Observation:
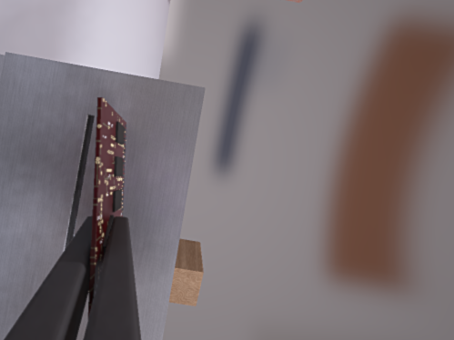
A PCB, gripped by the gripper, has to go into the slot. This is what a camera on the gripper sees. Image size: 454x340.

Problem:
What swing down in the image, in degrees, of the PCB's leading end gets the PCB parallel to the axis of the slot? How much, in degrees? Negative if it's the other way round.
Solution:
-2.4

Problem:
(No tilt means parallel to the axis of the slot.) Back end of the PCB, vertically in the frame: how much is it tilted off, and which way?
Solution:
2.4°, up

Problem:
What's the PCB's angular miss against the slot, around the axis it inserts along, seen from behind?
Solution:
8.0 degrees counterclockwise

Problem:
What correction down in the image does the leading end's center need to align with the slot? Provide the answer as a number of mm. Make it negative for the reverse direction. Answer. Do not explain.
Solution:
-4.8

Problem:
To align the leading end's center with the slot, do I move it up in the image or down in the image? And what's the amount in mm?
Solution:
Up, 4.8 mm
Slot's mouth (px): x=75, y=203
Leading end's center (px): x=121, y=216
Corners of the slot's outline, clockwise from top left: x=87, y=116, x=93, y=117, x=63, y=291, x=57, y=290
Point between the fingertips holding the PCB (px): x=109, y=223
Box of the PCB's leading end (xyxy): [115, 127, 126, 309]
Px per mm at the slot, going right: 2.0
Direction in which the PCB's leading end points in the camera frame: [-0.02, 0.05, 1.00]
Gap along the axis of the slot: 10.7 mm
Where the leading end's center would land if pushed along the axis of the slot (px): x=124, y=212
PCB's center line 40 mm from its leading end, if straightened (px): x=99, y=241
